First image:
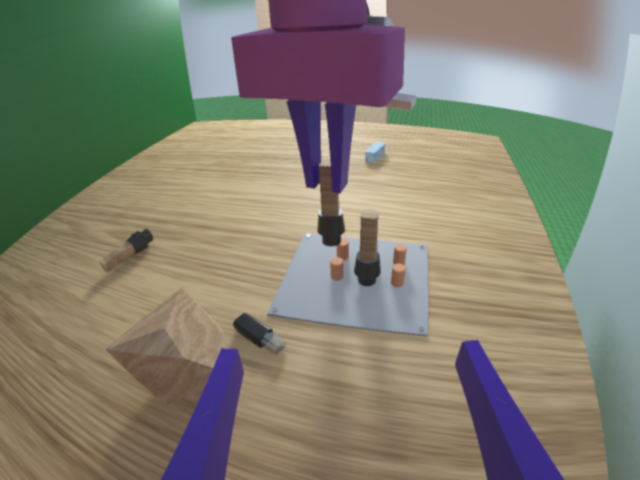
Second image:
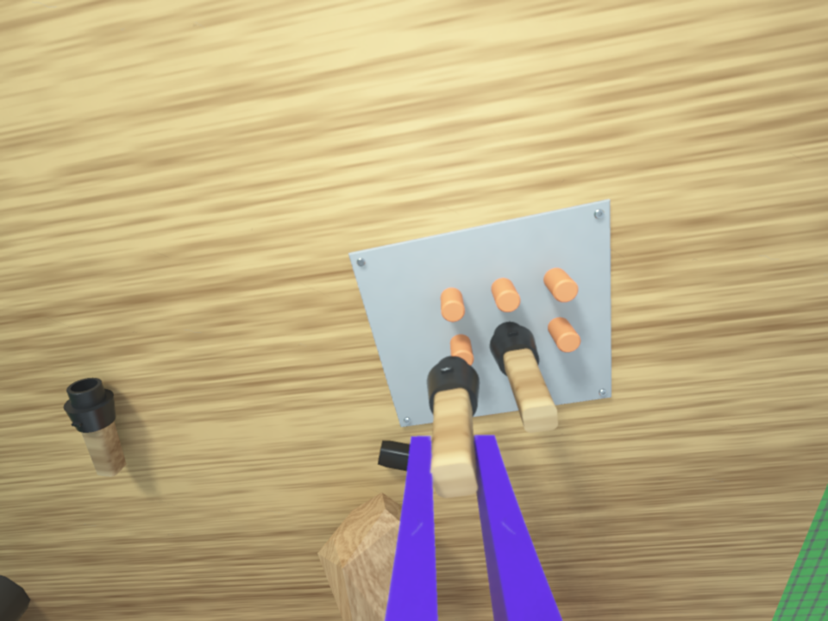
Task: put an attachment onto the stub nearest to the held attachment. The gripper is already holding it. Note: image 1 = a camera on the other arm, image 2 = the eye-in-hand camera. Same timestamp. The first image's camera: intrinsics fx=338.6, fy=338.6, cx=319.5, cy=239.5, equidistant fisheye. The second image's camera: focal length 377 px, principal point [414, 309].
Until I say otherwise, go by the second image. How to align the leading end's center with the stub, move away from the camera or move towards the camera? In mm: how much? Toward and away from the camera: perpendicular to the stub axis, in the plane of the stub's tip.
4.9 mm away
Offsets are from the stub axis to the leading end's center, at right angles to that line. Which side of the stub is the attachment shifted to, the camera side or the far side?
The camera side, 4.9 mm.
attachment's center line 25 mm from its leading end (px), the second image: [453, 400]
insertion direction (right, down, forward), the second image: [0.04, -0.42, 0.91]
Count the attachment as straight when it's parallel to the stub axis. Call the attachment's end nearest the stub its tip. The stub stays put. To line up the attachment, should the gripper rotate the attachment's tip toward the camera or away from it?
Rotate the tip 5° toward the camera.
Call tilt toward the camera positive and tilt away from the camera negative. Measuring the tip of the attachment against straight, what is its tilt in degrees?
-5°
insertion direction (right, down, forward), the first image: [0.05, 0.81, 0.58]
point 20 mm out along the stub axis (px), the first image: [336, 242]
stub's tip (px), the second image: [462, 360]
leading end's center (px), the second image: [452, 370]
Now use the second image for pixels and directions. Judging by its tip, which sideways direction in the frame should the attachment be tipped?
Left
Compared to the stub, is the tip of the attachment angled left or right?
Right.
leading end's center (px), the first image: [331, 241]
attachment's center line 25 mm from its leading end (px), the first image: [330, 215]
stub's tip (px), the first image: [336, 260]
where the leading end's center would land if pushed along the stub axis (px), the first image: [332, 256]
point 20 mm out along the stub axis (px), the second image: [465, 383]
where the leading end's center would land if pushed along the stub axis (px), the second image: [451, 353]
